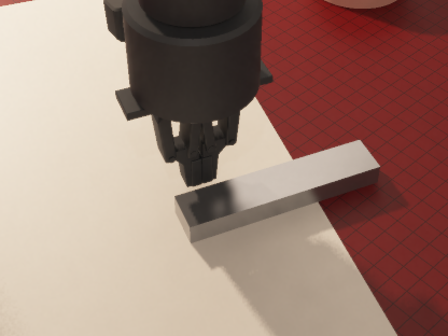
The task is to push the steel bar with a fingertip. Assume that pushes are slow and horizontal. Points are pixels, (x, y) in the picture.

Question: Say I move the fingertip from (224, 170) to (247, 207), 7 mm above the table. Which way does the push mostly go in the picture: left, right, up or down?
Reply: down

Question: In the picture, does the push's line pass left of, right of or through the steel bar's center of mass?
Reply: Left of it

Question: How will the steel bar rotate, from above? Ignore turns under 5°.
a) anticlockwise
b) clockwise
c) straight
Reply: a
